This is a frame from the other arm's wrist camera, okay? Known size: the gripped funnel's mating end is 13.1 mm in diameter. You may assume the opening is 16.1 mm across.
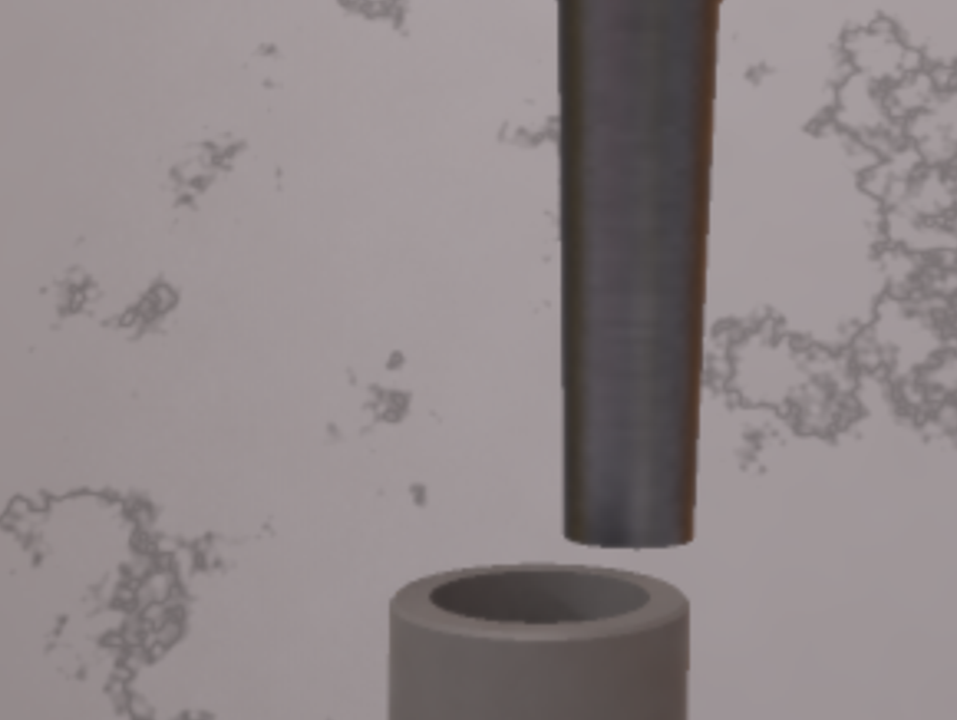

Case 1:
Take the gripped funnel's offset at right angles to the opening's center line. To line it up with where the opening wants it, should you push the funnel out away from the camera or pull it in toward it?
Pull in
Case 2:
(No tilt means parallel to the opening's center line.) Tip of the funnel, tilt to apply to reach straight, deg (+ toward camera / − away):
-2°
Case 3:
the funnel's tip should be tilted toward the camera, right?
no
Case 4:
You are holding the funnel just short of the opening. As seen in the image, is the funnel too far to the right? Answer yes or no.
Yes
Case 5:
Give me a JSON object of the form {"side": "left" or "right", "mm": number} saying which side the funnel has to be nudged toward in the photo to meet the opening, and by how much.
{"side": "left", "mm": 6.7}
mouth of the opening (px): (540, 595)
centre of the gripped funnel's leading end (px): (628, 537)
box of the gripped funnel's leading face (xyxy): [563, 525, 693, 549]
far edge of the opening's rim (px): (543, 570)
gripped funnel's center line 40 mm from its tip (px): (637, 39)
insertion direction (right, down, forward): [-0.01, 1.00, 0.01]
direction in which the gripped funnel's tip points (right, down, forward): [-0.02, 1.00, -0.02]
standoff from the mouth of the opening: 1.5 mm
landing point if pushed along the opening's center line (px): (628, 555)
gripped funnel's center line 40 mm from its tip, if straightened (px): (635, 38)
